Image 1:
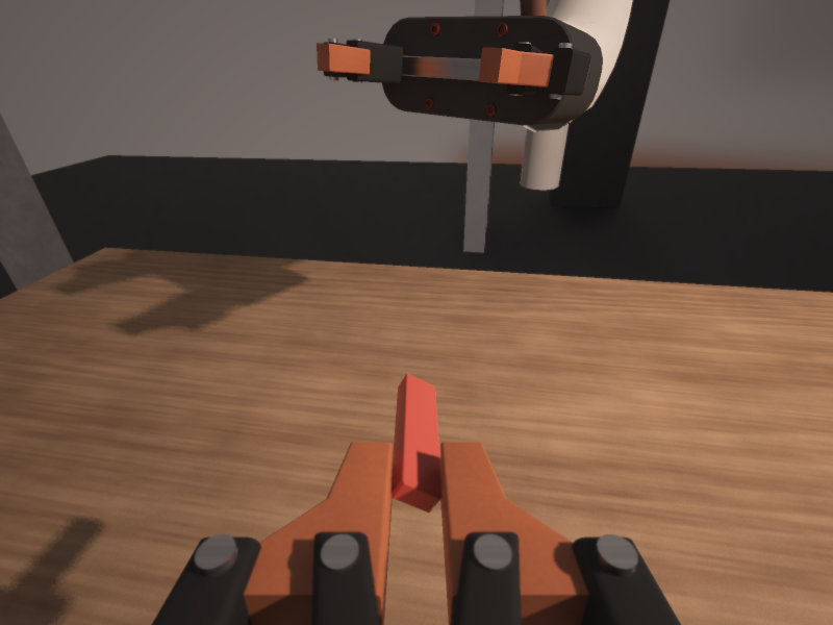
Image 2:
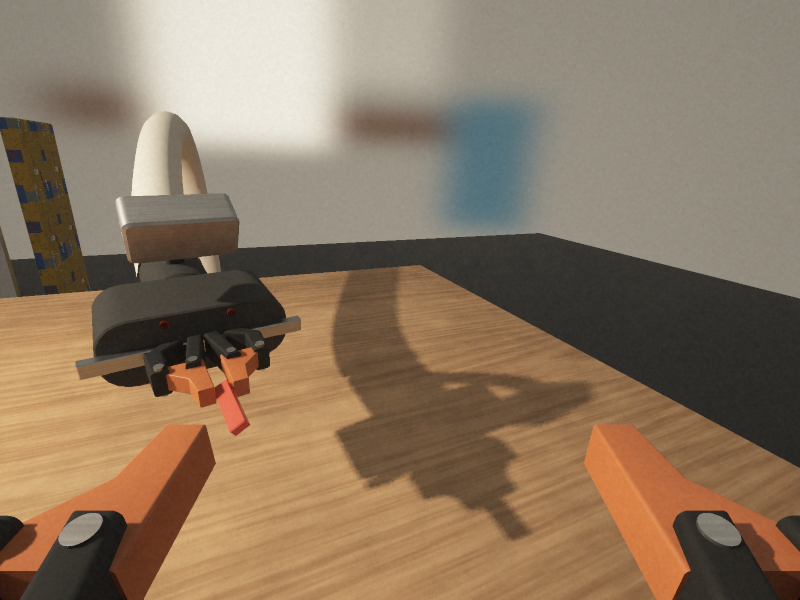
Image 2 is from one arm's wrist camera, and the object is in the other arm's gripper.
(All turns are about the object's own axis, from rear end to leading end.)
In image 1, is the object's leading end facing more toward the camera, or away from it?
Away

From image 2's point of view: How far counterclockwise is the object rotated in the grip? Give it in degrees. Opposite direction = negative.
29
